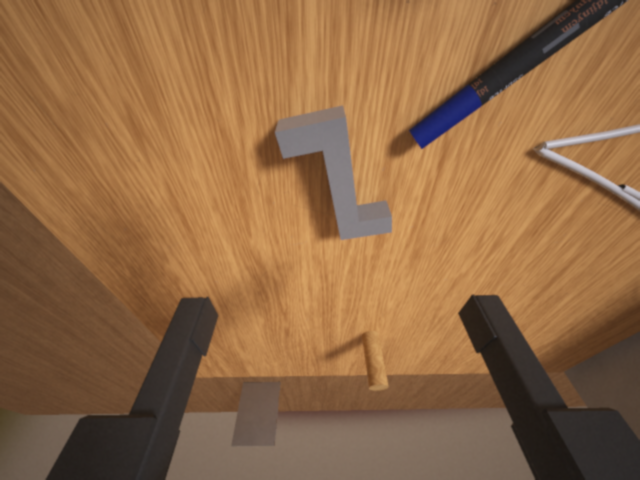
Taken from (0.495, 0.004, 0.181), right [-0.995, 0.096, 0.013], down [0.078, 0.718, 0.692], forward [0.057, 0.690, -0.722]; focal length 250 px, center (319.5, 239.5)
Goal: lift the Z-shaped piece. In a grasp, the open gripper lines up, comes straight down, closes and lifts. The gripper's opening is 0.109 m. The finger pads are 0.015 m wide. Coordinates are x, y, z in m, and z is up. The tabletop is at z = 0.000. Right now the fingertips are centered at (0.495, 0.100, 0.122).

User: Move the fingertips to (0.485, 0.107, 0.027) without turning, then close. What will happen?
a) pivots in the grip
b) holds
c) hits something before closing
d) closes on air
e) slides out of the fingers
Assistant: d

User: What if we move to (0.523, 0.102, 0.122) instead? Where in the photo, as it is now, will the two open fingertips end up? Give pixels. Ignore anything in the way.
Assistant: (153, 312) and (398, 309)

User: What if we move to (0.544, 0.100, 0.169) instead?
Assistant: (14, 449) and (366, 443)

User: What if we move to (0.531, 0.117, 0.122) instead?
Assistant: (154, 329) and (377, 326)

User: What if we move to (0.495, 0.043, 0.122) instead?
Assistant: (134, 195) and (525, 194)

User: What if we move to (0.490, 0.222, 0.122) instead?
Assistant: (281, 390) and (422, 389)

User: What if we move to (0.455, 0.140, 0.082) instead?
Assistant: (316, 280) and (482, 279)

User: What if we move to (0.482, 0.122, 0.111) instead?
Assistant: (259, 309) and (467, 307)

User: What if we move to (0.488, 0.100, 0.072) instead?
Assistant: (250, 228) and (439, 227)
